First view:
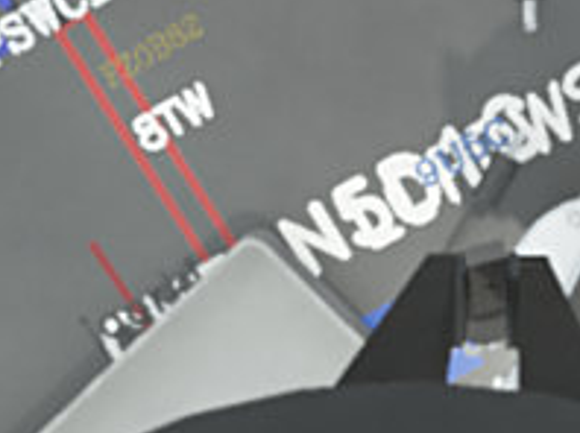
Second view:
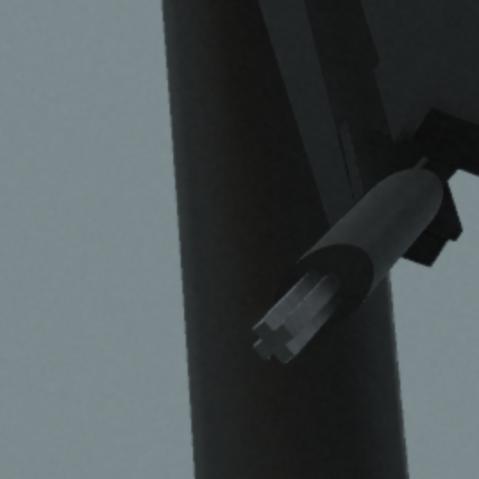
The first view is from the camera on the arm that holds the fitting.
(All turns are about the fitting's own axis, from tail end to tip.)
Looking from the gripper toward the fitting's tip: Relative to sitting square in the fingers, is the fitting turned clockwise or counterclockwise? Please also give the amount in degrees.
17 degrees counterclockwise
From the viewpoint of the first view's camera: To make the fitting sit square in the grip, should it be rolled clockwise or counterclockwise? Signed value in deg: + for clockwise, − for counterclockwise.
17
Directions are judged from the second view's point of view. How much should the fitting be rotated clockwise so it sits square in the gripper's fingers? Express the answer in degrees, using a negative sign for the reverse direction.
-17
